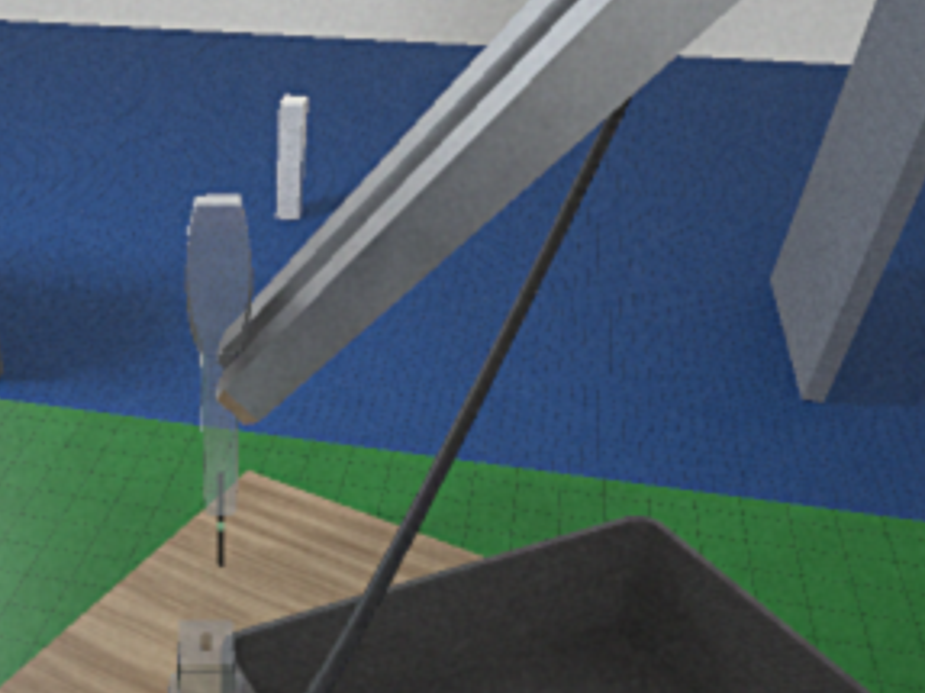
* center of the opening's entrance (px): (206, 641)
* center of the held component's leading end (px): (221, 559)
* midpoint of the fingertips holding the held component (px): (230, 385)
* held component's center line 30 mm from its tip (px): (219, 298)
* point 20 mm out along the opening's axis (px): (206, 495)
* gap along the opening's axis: 12 mm
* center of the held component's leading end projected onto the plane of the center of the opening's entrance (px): (220, 641)
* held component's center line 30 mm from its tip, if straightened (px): (223, 299)
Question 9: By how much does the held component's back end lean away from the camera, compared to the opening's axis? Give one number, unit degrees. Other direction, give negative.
1
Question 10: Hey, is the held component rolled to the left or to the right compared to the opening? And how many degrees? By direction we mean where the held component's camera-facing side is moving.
Hard to tell from this view: somewhere between 19° left and 28° right. A closer look or another angle would help.
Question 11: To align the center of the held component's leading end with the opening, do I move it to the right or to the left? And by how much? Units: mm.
left, 2 mm
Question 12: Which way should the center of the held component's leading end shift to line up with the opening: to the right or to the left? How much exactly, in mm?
left, 2 mm
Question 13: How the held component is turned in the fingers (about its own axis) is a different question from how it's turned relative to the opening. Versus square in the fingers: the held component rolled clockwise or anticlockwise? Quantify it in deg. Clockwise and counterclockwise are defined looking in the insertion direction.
Can't tell exactly from this view: probably between 23° clockwise and 25° anticlockwise. A closer look or another angle would help.
